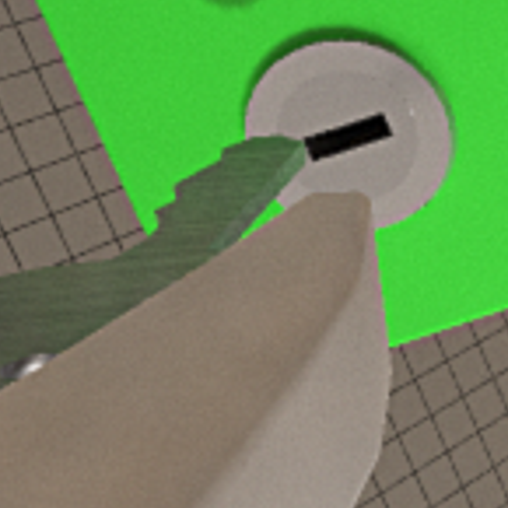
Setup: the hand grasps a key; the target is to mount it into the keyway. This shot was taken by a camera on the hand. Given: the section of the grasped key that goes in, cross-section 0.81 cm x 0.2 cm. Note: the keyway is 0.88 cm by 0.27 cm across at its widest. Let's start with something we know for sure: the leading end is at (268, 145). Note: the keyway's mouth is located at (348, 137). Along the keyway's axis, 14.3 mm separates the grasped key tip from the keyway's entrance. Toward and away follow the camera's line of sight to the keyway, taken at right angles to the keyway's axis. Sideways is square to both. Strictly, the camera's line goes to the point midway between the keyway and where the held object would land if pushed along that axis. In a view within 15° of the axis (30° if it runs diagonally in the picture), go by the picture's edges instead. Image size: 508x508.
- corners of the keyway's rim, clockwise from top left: (301, 138), (383, 111), (394, 135), (312, 162)
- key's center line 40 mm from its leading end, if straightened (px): (10, 272)
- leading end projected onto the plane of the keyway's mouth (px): (335, 112)
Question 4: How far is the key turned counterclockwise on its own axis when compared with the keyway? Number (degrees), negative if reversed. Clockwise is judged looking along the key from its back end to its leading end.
-16
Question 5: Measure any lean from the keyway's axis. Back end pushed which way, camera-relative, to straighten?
Away from the camera.
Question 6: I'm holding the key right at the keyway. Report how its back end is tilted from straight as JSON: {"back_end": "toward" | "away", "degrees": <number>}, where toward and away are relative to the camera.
{"back_end": "toward", "degrees": 7}
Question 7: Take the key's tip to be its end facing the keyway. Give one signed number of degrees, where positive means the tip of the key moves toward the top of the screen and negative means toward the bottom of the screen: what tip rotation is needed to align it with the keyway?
-8
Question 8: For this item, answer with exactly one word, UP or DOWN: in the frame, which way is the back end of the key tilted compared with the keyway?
DOWN
